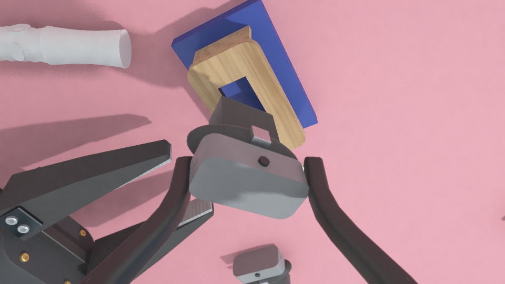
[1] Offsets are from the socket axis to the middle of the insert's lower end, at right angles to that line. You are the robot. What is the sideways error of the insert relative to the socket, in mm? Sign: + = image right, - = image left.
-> -1.7 mm
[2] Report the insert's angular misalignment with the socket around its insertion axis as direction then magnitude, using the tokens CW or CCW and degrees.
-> CCW 36.2
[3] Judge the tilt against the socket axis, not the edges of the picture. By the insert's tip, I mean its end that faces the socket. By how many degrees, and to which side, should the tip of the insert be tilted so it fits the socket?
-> 5.6° to the right
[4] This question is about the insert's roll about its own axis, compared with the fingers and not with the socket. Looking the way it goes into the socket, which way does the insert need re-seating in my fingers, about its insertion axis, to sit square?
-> Counterclockwise
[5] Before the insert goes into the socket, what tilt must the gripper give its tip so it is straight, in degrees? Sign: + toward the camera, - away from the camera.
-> +3.0°
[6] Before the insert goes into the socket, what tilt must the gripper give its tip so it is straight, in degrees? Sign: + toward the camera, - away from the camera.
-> +3.0°
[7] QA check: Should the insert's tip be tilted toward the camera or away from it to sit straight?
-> The tip should be tilted 3.0° toward the camera.
